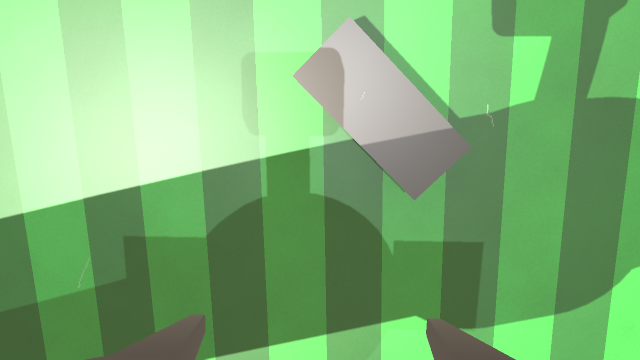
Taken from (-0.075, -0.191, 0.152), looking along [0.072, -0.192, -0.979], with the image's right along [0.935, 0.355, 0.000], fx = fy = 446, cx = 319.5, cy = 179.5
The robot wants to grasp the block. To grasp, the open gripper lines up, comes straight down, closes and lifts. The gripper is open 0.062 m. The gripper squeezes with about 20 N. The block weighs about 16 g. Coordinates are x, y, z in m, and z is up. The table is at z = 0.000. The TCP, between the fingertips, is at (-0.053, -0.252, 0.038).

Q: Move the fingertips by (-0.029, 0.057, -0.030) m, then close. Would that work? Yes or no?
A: No
